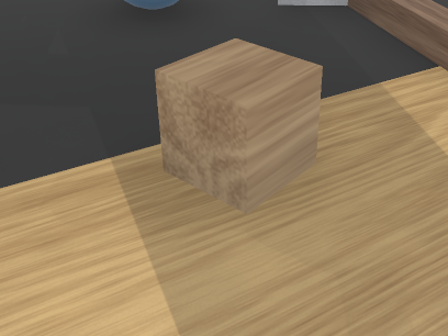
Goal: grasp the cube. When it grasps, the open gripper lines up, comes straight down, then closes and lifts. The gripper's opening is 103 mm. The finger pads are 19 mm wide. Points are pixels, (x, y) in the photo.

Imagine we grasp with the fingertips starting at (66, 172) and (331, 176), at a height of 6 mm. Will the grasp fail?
Yes.
